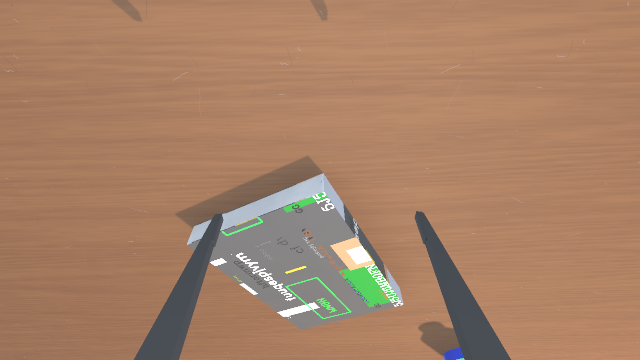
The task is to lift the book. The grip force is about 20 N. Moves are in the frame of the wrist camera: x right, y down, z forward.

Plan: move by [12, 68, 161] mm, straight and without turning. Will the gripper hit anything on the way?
Yes.
